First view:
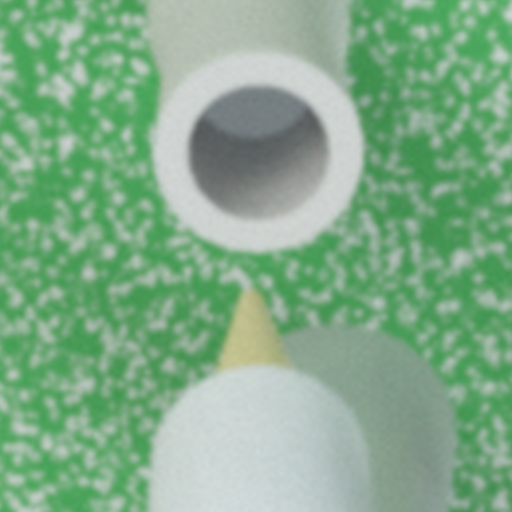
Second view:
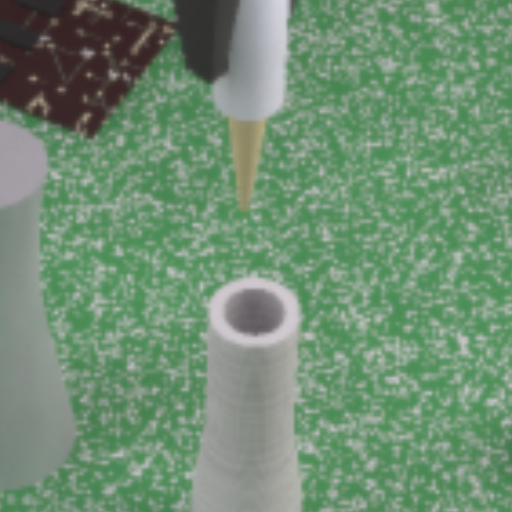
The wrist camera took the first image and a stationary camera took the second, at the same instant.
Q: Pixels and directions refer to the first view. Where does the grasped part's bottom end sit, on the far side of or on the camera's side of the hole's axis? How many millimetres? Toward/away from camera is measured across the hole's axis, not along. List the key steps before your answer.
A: The first view: tip at (251, 300), hole at (258, 153)
The second view: tip at (243, 208), hole at (254, 311)
Let g be the gap along the axis, d the offset away from the first view's camera, and s the offset to the right in the first view
s ≈ -1.4 mm
In the first view it looks 11.9 mm out along the axis: 0.27 g + 0.96 d + 0.01 s = 11.9
In the second view it looks 21.0 mm out along the axis: 0.68 g + 0.44 d - 0.59 s = 21.0
Solving: g = 26.5 mm, d = 5.0 mm
=> far side, 5.0 mm

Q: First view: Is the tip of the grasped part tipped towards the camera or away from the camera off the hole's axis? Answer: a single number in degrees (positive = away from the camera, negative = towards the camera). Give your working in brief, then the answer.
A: If it were straight, the grasped part would be seen about 20° from end-on
It's seen about 20° from end-on
Its tail end leans 20 - 20 = 0°
=> 0
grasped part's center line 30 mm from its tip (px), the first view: (259, 457)
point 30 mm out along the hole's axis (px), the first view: (266, 256)
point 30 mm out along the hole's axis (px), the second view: (258, 211)
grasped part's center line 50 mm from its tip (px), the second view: (250, 24)
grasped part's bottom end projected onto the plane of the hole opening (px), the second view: (240, 297)
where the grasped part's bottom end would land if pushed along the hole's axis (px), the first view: (246, 203)

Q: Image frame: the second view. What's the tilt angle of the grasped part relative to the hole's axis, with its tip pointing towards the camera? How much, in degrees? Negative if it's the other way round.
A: 0

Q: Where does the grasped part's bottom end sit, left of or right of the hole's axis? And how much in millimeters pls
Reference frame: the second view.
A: left, 3.0 mm

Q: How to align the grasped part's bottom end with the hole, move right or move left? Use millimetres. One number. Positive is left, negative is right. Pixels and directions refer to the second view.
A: -3.0
